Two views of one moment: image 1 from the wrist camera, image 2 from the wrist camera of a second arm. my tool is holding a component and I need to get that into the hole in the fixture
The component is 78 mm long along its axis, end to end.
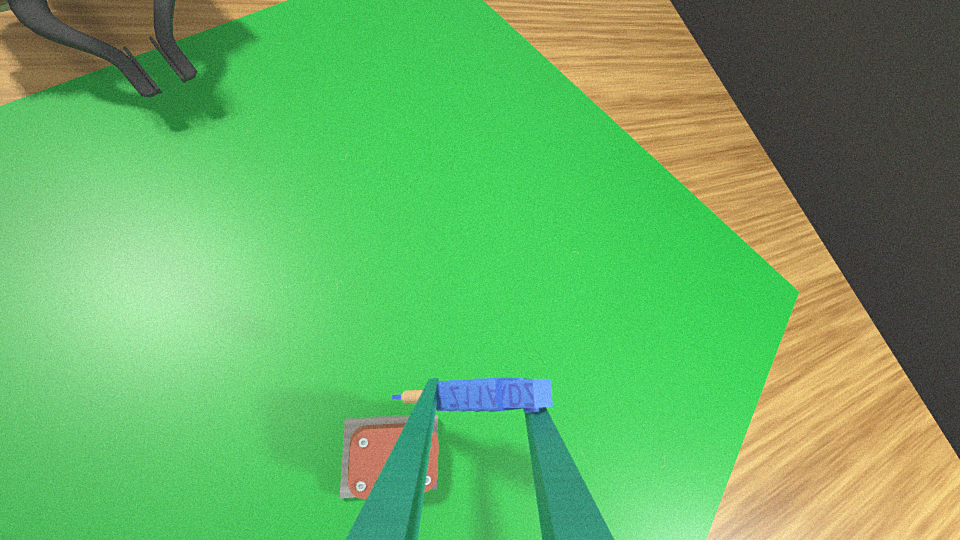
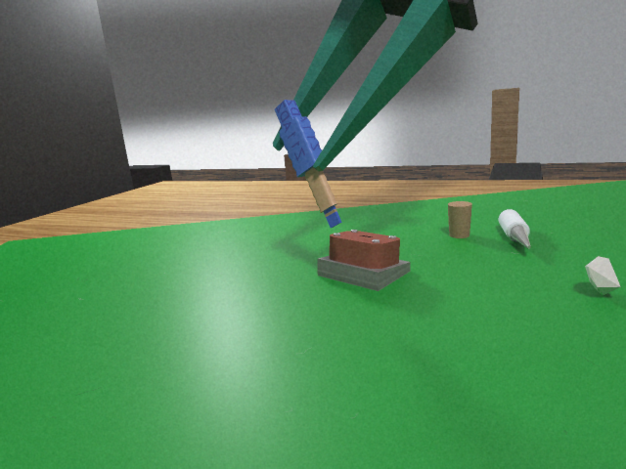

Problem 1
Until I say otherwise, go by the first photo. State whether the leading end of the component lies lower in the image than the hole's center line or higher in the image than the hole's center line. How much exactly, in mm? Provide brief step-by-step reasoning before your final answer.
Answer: Tip at [399, 396], hole at [395, 466]
Gap along the axis ≈ 10.6 mm
Pushed straight in, it lands at [396, 395]
Its miss has a component of 70.9 px up in the image
Scale that way ≈ 2.28 px/mm
Offset = 70.9 / 2.28 = 31.1 mm
Answer: higher, 31.1 mm

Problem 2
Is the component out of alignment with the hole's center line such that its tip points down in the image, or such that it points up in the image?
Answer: down
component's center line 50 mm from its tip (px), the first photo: [480, 394]
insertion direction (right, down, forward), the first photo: [-0.31, 0.22, 0.92]
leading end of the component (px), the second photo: [336, 225]
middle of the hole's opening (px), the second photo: [366, 236]
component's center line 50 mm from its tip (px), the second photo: [302, 147]
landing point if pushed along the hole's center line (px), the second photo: [335, 243]
